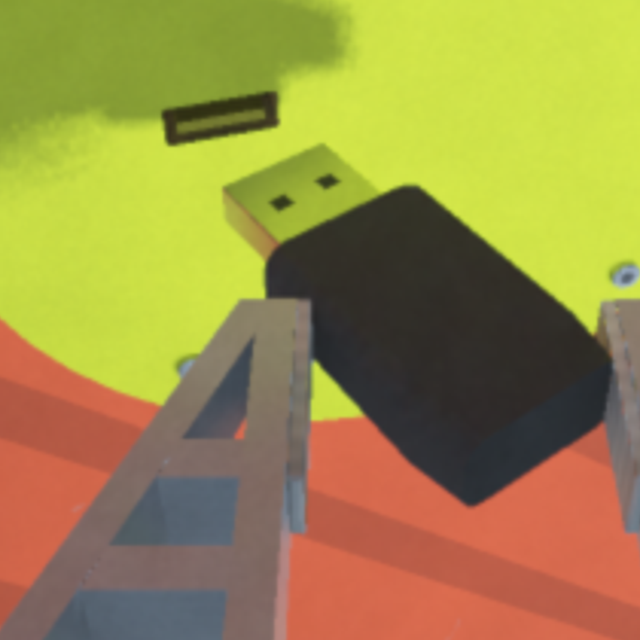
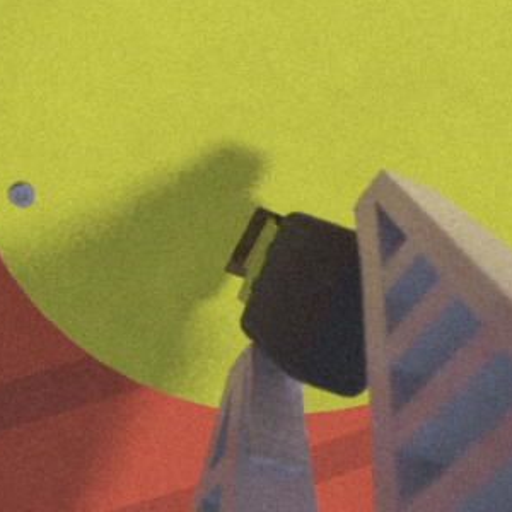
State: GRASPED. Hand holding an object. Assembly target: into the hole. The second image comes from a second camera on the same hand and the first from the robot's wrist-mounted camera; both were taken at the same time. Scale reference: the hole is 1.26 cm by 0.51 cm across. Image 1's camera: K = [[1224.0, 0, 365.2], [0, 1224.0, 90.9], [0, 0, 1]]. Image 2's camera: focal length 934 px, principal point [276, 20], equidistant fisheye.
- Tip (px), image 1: [274, 180]
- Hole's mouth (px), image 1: [221, 118]
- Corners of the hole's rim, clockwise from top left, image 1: [160, 109], [277, 89], [280, 127], [166, 147]
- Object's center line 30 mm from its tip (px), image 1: [467, 362]
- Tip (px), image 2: [265, 265]
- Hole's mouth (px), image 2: [254, 244]
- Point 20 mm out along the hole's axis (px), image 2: [271, 309]
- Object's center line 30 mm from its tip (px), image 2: [331, 306]
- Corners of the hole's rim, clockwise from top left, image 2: [257, 205], [286, 217], [251, 281], [223, 271]
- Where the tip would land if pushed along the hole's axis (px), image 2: [255, 225]
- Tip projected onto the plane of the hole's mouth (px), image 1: [248, 103]
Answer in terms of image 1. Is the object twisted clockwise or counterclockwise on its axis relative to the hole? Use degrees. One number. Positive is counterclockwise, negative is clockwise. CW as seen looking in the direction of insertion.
0
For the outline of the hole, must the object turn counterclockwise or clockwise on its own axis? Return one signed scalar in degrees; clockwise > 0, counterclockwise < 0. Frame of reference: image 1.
0
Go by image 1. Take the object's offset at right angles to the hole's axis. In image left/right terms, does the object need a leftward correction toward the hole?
Yes
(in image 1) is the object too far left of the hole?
no
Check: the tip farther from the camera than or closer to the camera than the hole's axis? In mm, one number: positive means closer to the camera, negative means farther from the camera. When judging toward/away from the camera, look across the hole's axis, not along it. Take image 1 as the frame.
0.9
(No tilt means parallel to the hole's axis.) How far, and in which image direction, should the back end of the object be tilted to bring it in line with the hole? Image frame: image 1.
20° to the left
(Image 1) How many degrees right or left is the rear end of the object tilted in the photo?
20° right.
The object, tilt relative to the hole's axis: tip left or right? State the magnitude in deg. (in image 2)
Left, 11 deg
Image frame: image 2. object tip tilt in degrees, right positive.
-11
